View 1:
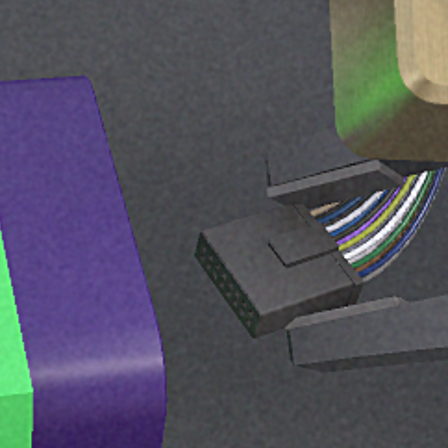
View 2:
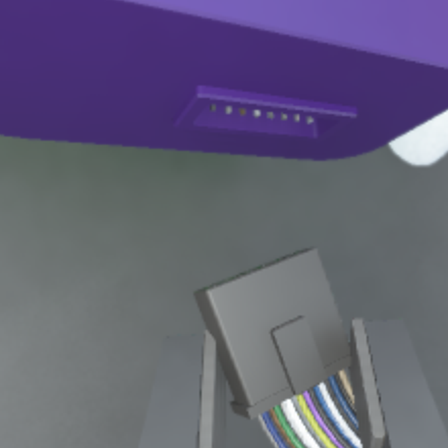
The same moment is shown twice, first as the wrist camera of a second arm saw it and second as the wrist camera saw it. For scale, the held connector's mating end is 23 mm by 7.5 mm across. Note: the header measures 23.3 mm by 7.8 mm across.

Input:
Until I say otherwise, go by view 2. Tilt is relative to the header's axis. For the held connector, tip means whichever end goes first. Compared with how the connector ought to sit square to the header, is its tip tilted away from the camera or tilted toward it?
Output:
Toward it
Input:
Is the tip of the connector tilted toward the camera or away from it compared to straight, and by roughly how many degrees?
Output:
Toward the camera, 10.6°
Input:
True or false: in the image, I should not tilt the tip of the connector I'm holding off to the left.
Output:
True
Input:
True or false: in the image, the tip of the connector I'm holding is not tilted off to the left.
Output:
False
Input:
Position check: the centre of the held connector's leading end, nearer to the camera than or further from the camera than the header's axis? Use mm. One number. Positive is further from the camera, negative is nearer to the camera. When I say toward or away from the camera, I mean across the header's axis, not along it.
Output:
10.5
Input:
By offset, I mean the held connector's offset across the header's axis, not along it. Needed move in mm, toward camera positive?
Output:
10.5 mm
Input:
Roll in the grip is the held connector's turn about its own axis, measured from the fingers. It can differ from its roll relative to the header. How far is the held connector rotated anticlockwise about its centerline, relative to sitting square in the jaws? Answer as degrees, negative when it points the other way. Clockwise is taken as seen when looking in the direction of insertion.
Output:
-28.2
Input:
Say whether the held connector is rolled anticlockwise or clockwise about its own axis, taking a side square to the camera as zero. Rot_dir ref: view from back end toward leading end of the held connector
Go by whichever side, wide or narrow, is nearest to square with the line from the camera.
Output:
clockwise
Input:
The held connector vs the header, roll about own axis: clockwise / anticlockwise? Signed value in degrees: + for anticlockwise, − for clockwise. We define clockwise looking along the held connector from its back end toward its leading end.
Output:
1.6
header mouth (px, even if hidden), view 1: (116, 256)
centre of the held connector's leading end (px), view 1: (226, 284)
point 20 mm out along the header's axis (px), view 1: (223, 246)
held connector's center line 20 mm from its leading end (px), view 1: (312, 256)
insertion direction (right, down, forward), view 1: [-0.97, 0.12, -0.21]
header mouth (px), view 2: (268, 122)
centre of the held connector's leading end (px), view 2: (256, 268)
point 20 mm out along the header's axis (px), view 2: (281, 245)
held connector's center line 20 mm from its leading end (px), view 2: (293, 370)
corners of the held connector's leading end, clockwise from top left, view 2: (191, 292), (298, 250), (317, 246), (205, 290)
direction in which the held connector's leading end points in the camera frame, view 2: [-0.33, -0.93, -0.15]
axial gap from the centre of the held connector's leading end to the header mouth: 22.0 mm
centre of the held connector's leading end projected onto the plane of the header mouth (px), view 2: (243, 147)
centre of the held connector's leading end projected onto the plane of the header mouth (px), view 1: (112, 296)
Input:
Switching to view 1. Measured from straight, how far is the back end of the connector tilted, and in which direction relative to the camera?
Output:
13.7°, away from the camera
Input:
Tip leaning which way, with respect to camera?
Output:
Toward the camera.
